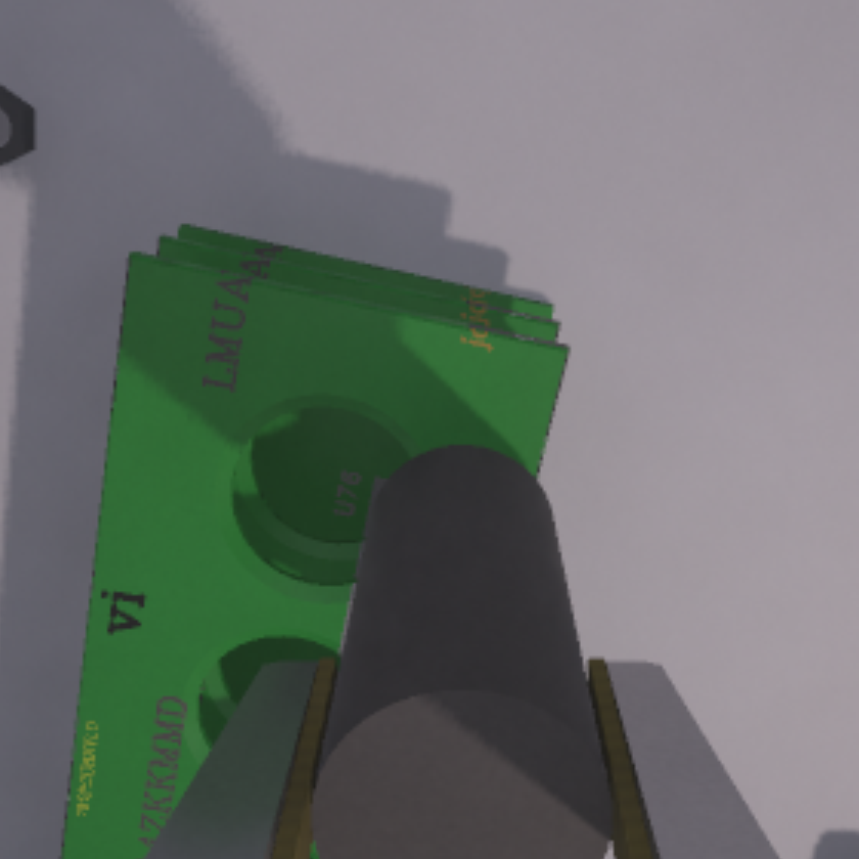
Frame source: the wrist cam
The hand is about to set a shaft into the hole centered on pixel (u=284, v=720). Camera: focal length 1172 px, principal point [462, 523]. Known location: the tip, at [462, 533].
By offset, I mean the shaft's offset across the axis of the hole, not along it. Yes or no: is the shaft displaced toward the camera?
Yes
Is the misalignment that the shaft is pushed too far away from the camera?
No
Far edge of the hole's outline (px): [274, 795]
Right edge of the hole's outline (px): [372, 734]
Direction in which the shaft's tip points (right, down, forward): [0.00, -0.36, 0.93]
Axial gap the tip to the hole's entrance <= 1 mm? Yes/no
No
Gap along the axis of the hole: 4 mm
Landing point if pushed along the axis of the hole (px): [462, 522]
